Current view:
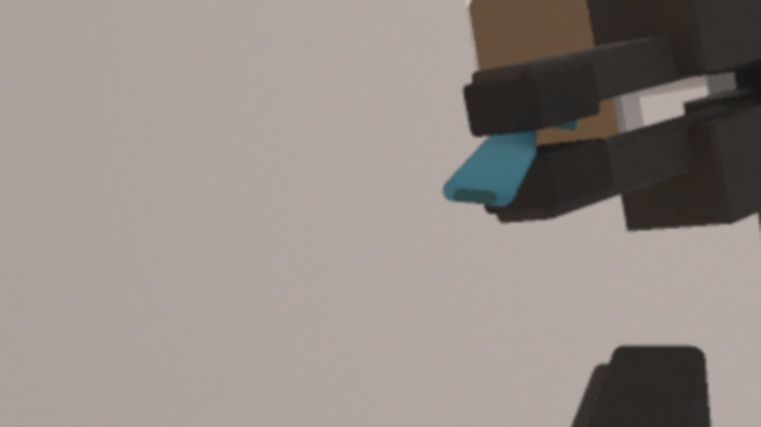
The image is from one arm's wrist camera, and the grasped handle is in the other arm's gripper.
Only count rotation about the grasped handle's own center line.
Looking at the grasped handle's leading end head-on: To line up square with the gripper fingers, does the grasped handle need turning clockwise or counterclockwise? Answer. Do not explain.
counterclockwise

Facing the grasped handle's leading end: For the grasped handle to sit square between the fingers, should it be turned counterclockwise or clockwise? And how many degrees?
counterclockwise, 17 deg

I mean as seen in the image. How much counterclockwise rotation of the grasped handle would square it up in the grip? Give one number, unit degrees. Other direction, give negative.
17

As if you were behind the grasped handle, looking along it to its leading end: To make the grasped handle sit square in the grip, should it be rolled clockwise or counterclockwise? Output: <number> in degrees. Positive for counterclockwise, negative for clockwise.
-17
